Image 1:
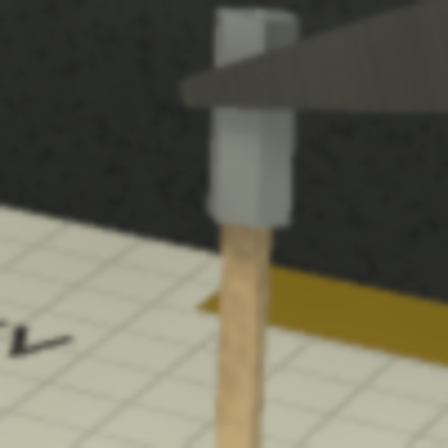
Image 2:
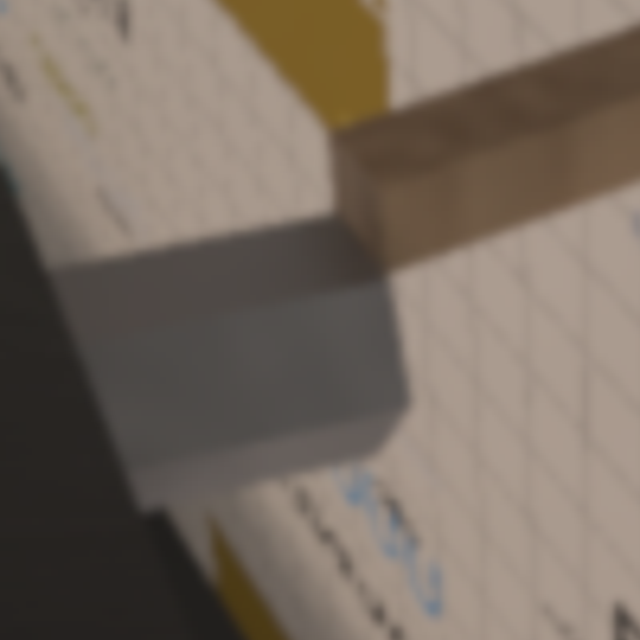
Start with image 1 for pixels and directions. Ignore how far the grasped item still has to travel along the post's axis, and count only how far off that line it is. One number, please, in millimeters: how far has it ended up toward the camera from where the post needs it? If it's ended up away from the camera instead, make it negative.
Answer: +7.1 mm
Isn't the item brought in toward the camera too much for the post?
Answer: Yes
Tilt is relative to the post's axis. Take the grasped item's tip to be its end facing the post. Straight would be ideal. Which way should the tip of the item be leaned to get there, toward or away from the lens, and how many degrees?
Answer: Away from the lens, 8°
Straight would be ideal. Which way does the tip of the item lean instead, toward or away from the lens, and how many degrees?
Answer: Toward the lens, 8°
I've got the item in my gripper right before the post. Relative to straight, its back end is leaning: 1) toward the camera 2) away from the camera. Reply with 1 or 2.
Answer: 2
